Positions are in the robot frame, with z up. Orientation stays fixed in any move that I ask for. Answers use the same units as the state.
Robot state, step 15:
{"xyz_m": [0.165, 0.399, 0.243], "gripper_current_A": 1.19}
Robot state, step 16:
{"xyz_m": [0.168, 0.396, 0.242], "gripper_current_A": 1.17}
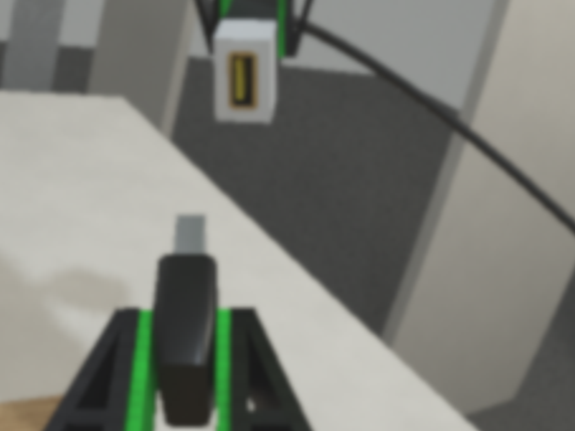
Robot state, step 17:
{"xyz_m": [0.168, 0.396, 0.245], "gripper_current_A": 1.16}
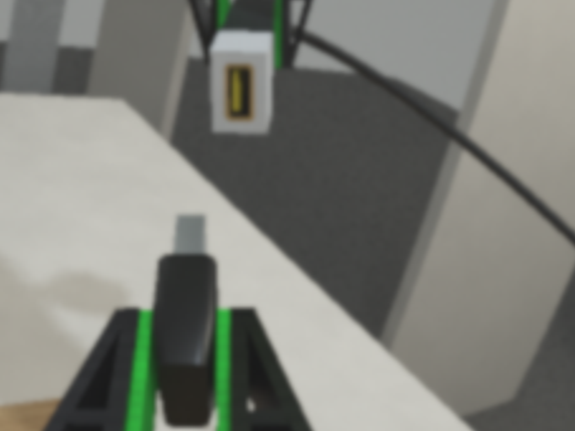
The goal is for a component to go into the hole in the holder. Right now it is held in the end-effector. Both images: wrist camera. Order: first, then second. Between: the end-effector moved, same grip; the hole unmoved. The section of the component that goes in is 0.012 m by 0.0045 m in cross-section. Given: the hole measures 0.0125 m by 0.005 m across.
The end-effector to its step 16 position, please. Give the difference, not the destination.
[0.000, 0.000, -0.003]
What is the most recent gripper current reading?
1.16 A
